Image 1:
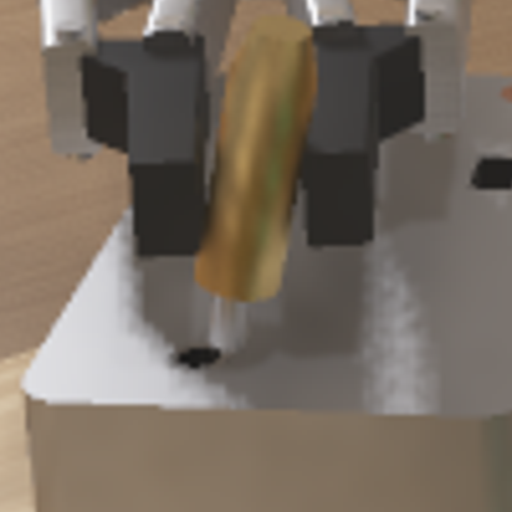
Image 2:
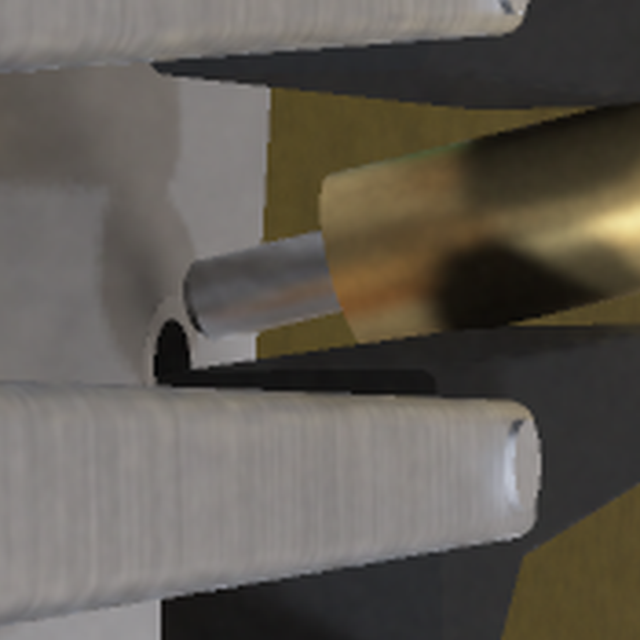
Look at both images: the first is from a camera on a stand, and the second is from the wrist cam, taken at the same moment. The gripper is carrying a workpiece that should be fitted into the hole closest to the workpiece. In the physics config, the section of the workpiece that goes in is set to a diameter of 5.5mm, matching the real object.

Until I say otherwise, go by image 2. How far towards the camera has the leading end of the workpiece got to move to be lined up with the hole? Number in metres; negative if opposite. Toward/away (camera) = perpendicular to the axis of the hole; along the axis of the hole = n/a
-0.0002
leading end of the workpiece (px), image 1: (225, 345)
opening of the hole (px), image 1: (198, 357)
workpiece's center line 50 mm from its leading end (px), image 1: (281, 31)
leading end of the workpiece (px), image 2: (194, 304)
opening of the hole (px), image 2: (172, 365)
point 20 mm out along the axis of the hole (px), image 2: (469, 361)
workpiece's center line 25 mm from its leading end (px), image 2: (561, 214)
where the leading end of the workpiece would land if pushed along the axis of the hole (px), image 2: (170, 304)
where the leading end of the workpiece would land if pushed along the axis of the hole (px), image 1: (226, 356)
